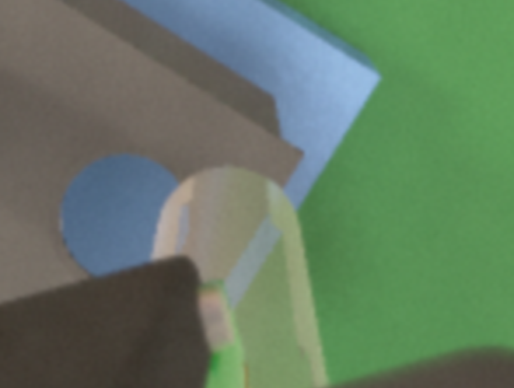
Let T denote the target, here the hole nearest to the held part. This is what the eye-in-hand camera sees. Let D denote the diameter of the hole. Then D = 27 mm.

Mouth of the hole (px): [123, 221]
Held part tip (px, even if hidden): [228, 236]
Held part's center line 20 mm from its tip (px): [228, 283]
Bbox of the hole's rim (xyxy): [58, 156, 189, 286]
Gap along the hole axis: 27.4 mm
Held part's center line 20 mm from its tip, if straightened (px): [228, 284]
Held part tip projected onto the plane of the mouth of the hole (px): [228, 185]
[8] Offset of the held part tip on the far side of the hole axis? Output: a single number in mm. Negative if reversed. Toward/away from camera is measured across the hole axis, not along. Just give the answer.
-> -10.2
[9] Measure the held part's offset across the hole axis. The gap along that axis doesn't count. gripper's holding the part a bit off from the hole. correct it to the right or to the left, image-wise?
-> to the left
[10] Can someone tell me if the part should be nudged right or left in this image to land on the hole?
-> It should be nudged left.
